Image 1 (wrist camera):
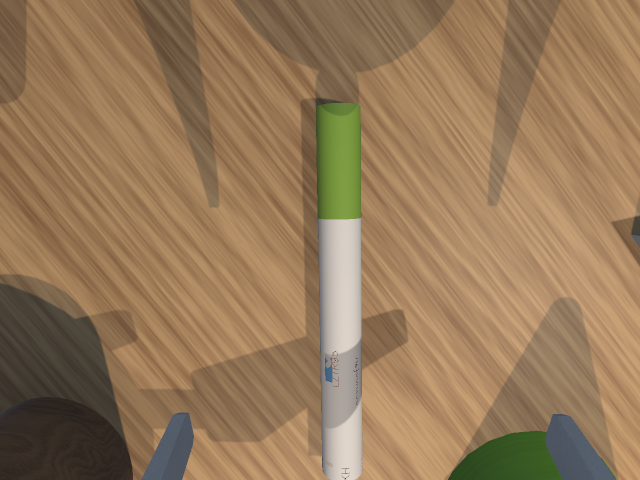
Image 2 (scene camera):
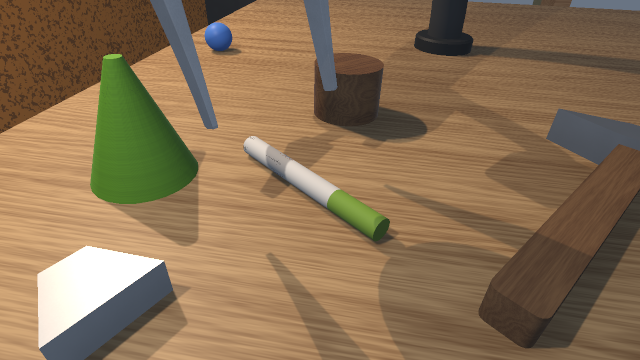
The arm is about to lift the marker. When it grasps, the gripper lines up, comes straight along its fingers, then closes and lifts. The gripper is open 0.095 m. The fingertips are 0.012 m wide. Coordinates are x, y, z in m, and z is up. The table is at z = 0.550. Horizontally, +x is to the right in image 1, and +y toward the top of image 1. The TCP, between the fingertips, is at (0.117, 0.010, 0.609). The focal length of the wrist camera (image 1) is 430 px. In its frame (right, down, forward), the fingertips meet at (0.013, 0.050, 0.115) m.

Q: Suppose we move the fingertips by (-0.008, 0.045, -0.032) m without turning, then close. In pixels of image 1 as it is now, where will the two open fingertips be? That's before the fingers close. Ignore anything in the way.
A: (195, 242) and (483, 241)

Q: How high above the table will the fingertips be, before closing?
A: 0.027 m

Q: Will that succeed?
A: No

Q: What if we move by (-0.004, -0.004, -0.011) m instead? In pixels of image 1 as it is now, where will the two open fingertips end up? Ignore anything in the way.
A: (189, 418) and (514, 419)
